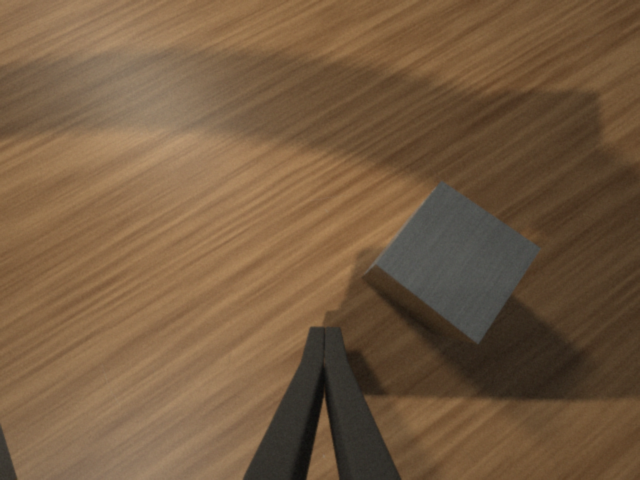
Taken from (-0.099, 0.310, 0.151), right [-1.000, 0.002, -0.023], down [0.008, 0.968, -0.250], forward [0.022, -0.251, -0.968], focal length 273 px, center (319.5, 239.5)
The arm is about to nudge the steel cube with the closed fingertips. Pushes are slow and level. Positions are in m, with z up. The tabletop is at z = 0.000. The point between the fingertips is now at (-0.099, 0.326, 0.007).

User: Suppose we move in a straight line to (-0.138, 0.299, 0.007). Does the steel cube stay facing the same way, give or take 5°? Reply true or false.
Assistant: true

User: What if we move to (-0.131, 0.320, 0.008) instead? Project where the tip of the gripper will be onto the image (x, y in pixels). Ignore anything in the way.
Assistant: (389, 332)
